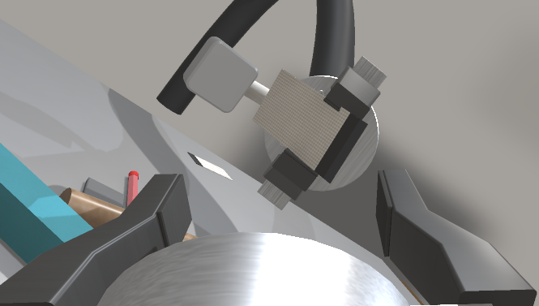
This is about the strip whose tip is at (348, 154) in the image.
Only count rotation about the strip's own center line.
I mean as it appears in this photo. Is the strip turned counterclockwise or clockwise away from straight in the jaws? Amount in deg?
7° counterclockwise

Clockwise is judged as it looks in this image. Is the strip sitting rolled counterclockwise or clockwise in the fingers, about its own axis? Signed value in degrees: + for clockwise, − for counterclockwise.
-7

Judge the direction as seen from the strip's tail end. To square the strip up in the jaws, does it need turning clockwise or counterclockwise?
counterclockwise
